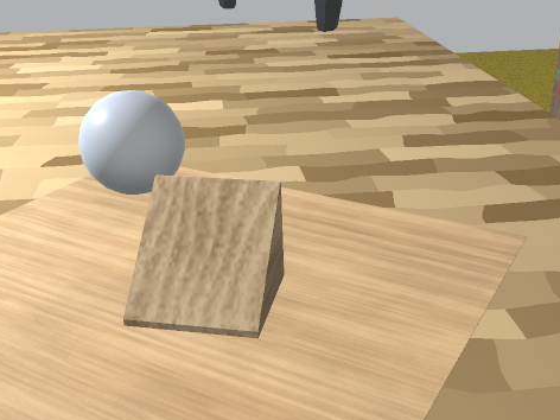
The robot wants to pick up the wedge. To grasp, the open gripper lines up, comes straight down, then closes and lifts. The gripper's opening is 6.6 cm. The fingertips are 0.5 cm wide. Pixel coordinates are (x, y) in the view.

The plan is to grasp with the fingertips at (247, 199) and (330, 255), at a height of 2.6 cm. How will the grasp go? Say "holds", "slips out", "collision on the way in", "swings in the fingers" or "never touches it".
slips out
